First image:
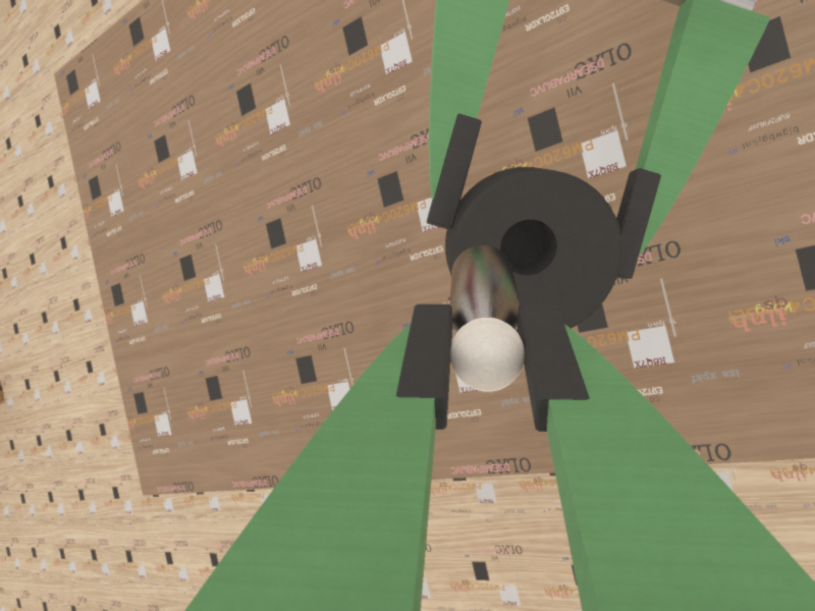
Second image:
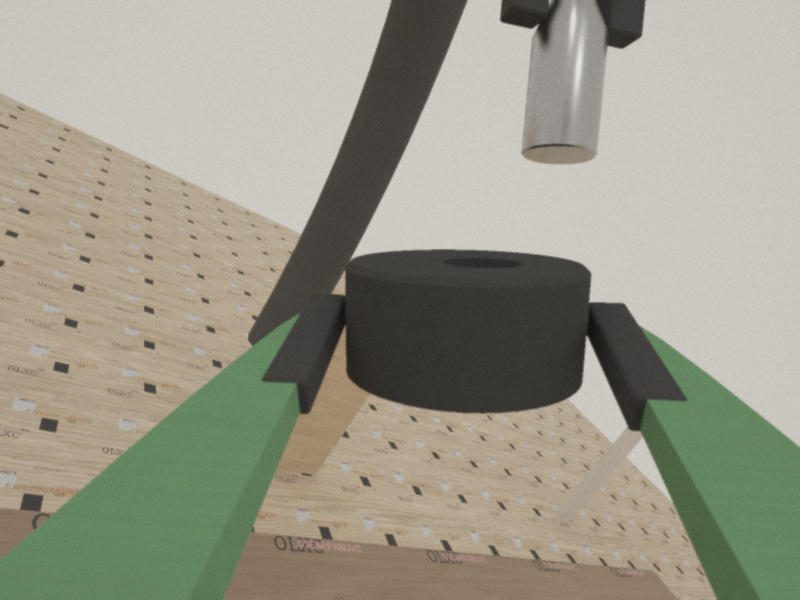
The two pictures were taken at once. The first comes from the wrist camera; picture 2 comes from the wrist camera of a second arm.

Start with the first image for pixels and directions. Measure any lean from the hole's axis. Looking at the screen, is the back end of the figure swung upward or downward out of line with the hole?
downward

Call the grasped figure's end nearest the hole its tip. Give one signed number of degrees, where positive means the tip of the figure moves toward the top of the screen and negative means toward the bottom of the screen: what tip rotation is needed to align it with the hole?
-9

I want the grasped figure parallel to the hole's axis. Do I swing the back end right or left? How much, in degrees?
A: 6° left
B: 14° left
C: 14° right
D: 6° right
D

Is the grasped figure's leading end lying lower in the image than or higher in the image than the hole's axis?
Lower

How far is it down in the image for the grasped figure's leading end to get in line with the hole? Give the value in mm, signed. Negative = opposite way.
-3.1
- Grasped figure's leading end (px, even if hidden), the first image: (482, 273)
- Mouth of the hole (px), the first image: (528, 247)
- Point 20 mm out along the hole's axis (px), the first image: (542, 259)
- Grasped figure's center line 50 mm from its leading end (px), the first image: (487, 358)
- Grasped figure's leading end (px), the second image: (558, 156)
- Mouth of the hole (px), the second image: (482, 262)
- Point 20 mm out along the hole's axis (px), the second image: (485, 179)
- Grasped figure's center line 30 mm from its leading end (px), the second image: (569, 34)
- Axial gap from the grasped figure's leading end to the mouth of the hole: 26.1 mm
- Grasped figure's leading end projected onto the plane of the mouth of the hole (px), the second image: (551, 260)
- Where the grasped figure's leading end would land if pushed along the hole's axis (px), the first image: (471, 256)

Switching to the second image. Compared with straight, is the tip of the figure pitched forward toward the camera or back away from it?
The tip is pitched forward toward the camera.

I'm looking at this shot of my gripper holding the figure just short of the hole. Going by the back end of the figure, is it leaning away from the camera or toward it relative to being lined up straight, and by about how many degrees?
Away from the camera, 11°
